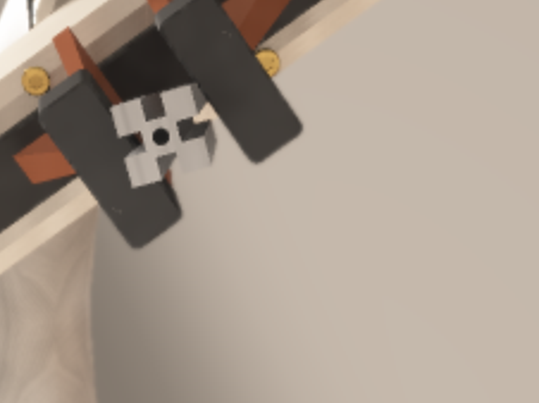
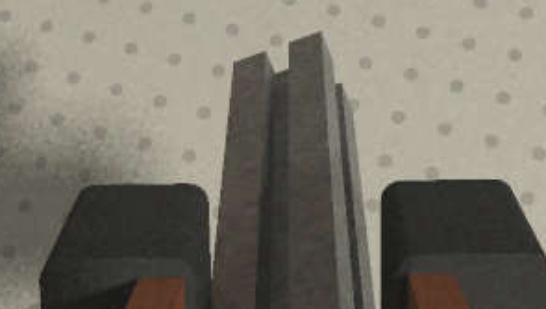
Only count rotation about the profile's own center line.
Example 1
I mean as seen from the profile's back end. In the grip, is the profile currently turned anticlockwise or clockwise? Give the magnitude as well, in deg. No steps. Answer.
20° anticlockwise

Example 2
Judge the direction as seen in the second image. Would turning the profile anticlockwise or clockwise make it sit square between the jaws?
clockwise

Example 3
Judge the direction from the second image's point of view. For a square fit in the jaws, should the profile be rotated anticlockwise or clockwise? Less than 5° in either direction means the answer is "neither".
clockwise
